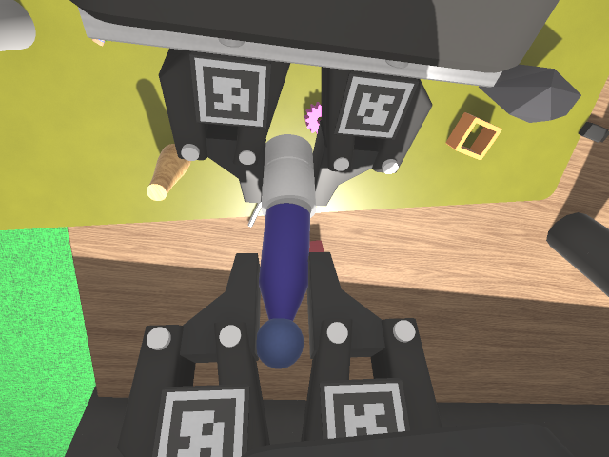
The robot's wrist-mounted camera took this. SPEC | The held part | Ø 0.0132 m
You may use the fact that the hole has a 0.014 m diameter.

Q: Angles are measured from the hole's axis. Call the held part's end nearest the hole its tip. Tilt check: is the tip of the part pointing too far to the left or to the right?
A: right
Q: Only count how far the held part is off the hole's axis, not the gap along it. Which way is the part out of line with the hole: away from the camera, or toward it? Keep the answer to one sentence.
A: It is out of line toward the camera.
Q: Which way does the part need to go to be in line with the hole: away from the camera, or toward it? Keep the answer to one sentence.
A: It needs to go away from the camera.
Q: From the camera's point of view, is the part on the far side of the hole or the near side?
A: The near side
